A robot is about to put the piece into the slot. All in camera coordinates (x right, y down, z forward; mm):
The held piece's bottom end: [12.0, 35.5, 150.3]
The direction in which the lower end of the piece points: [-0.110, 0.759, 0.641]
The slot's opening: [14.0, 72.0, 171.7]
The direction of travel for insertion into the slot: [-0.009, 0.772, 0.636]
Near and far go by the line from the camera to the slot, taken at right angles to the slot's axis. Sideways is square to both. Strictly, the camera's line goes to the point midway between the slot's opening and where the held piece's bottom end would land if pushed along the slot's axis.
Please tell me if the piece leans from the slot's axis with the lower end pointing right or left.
Left
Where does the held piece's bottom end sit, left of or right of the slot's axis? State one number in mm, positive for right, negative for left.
-3
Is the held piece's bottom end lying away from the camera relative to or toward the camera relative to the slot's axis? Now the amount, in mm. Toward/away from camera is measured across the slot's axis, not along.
Away, 6 mm
